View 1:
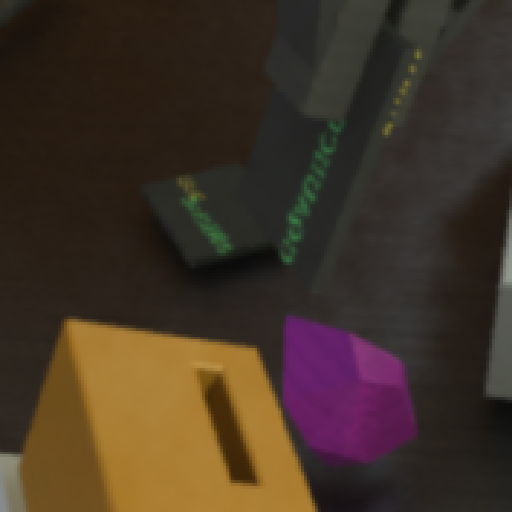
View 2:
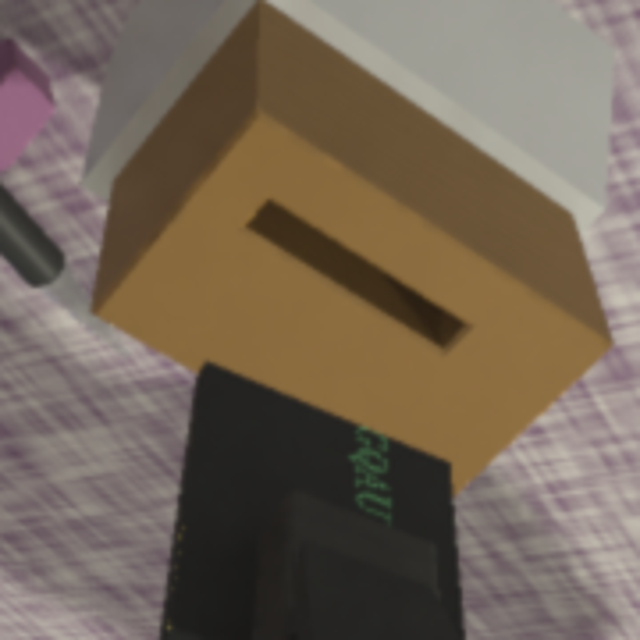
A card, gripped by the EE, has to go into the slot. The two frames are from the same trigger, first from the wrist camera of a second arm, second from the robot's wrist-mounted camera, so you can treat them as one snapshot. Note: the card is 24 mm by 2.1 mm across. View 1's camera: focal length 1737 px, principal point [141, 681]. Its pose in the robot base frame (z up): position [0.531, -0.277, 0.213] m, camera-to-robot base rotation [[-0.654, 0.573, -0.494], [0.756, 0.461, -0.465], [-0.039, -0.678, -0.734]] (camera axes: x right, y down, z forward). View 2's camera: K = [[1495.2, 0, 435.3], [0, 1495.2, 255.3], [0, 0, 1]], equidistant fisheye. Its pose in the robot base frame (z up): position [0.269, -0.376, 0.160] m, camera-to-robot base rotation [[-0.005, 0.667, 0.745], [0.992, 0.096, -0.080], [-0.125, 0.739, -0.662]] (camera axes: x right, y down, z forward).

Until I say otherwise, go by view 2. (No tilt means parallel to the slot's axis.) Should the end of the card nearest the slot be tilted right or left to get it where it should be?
left
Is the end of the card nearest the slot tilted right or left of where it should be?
right
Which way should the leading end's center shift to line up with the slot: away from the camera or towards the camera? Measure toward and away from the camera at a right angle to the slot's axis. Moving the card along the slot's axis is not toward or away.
Away
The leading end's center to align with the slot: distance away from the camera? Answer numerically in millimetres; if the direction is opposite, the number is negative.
+3
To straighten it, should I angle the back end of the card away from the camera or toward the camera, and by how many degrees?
Away from the camera, 2.4 degrees
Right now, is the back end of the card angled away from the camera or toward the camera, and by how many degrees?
Toward the camera, 2.4 degrees
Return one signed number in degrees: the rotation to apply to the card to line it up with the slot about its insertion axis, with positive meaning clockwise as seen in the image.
10.3
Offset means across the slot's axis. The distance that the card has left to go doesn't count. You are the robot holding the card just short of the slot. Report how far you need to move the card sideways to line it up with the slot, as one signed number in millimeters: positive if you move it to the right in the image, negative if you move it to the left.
+4 mm
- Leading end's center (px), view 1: [277, 244]
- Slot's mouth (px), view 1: [226, 422]
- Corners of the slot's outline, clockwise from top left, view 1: [195, 364], [221, 368], [260, 484], [232, 480]
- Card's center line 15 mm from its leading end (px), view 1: [317, 137]
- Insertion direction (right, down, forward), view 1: [-0.29, 0.69, 0.66]
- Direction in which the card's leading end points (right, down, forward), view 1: [-0.28, 0.73, 0.62]
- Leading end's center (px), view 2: [325, 419]
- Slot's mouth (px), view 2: [358, 279]
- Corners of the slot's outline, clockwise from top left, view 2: [268, 201], [467, 327], [442, 351], [244, 229]
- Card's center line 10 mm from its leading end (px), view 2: [323, 493]
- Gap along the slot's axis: 25 mm
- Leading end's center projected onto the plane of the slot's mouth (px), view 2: [317, 260]
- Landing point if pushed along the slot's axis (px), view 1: [215, 400]
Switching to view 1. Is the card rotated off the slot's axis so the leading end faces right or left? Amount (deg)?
Right, 1.4 degrees
